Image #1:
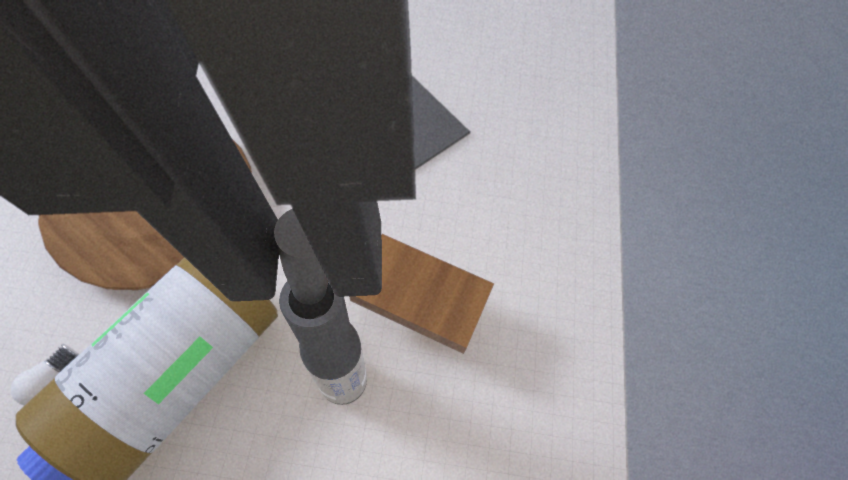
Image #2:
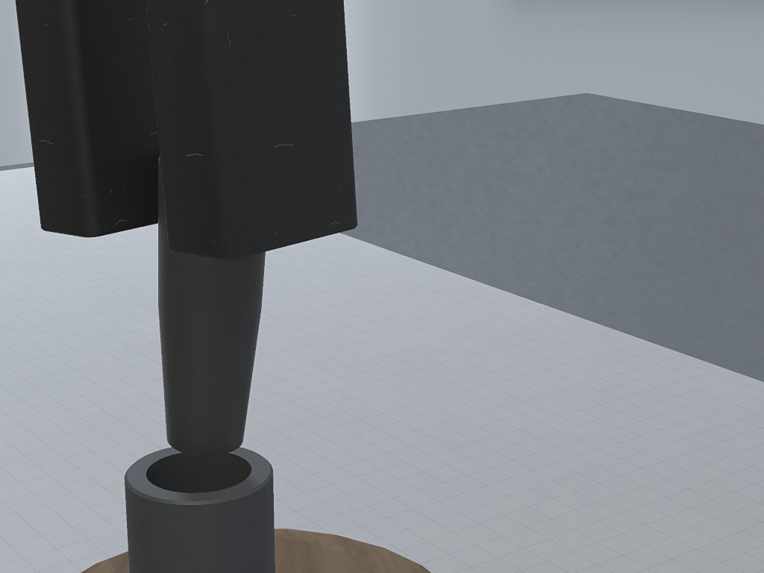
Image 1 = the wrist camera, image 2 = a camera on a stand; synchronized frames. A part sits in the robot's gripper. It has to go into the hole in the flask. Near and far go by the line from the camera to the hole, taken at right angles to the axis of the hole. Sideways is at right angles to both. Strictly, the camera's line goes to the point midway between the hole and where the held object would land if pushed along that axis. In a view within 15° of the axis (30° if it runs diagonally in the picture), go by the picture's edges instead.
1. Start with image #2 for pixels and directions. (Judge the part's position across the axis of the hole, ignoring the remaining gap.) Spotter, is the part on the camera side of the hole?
No
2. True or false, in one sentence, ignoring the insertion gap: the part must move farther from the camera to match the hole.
False, it must not move farther from the camera.
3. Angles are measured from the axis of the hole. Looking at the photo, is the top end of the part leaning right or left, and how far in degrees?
Right, 4°
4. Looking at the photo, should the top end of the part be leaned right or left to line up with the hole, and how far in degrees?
Left, 4°
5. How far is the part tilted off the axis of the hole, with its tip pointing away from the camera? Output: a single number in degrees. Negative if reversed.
+4
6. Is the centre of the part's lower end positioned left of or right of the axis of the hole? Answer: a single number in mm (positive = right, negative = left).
+1.1
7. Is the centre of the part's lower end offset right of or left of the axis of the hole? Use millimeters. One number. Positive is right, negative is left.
+1.1
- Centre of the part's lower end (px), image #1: (309, 288)
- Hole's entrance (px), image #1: (311, 297)
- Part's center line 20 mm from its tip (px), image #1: (307, 265)
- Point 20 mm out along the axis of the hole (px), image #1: (302, 275)
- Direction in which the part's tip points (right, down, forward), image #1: [-0.17, 0.44, 0.88]
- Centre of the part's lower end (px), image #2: (205, 438)
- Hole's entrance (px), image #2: (199, 471)
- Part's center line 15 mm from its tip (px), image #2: (208, 344)
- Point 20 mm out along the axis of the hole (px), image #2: (194, 342)
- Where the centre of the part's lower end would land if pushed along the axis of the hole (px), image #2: (206, 468)
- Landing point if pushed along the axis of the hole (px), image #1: (311, 293)
